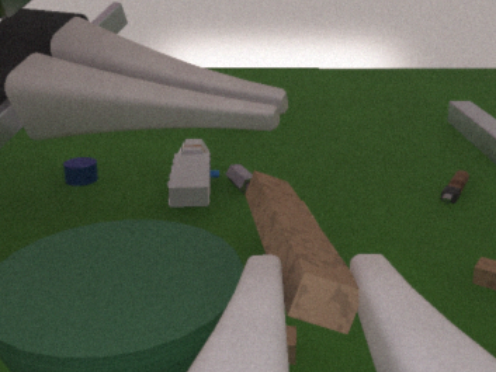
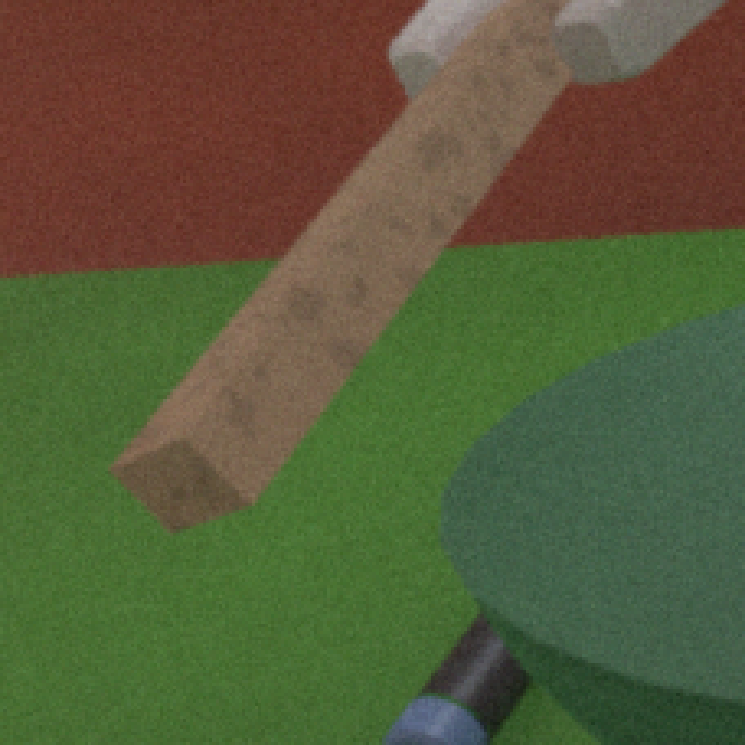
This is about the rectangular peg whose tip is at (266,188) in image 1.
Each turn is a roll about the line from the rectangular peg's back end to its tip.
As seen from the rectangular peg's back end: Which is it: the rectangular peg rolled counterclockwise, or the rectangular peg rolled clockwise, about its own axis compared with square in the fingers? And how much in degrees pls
21° clockwise
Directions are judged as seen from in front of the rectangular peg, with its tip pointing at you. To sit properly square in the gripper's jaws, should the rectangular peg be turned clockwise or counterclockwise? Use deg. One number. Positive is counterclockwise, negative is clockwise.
-21
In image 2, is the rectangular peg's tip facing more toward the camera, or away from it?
toward
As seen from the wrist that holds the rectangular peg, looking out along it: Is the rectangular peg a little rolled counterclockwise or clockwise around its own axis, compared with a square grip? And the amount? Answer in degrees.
21° clockwise
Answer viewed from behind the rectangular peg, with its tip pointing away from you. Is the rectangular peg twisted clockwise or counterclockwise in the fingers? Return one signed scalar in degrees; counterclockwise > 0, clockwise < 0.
-21
